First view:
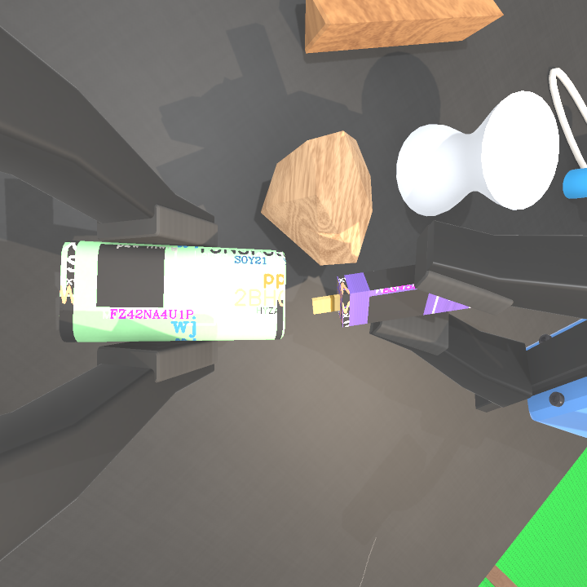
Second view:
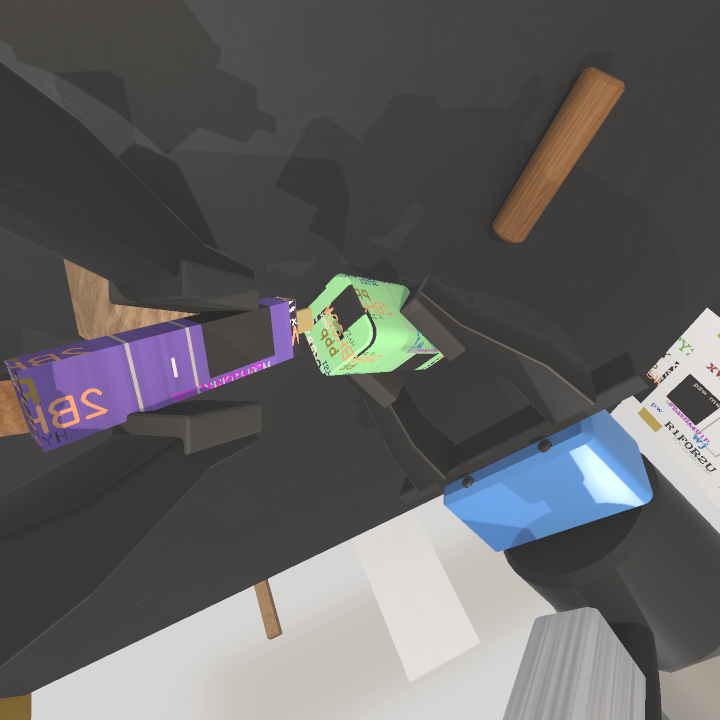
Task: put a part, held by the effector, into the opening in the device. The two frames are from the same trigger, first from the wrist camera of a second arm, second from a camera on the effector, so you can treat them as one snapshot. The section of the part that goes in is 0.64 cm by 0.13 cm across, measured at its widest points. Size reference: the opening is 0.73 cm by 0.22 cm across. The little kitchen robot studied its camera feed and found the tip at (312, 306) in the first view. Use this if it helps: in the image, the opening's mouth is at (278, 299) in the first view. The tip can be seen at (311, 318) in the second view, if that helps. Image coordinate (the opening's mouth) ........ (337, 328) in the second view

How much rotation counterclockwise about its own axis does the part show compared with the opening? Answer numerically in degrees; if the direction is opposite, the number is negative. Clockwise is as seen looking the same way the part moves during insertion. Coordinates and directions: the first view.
-44
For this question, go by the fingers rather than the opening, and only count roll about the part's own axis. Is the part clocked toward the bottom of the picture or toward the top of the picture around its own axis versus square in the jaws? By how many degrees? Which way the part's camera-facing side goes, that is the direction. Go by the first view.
up, 14°
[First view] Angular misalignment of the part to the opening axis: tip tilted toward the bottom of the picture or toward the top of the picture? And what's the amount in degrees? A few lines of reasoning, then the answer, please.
Tip at (312, 306)
30 mm back along its center line: (405, 292)
If it were straight, that would be at (397, 307)
The difference has a component of 14.5 px toward the top of the picture
At about 3.02 px/mm, that's 14.5 / 3.02 = 4.8 mm
Its back end leans asin(4.8 / 30) = 9° that way, so its tip points toward the bottom of the picture
=> down, 9°
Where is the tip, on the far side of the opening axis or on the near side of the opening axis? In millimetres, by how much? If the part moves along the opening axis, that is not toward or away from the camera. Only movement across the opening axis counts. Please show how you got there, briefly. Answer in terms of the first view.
The first view: tip at (312, 306), opening at (278, 299)
The second view: tip at (311, 318), opening at (337, 328)
Let g be the gap along the axis, d the offset away from the first view's camera, and s the offset downward in the first view
s ≈ 1.9 mm
In the first view it looks 11.0 mm out along the axis: 0.98 g - 0.19 d = 11.0
In the second view it looks -2.6 mm across the axis (down is positive): -0.81 d - 0.58 s = -2.6
Solving: g = 11.6 mm, d = 1.8 mm
=> far side, 1.8 mm
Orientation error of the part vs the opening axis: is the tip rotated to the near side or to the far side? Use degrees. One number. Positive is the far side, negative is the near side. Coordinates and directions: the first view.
13
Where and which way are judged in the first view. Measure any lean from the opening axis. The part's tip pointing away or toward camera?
away
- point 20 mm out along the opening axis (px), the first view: (339, 300)
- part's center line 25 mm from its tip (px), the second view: (237, 341)
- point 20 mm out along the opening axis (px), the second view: (286, 326)
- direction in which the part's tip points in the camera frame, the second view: [0.65, -0.29, 0.70]
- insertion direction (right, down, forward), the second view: [0.66, -0.02, 0.75]
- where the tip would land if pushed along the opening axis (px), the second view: (339, 320)
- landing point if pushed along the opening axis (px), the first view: (277, 306)
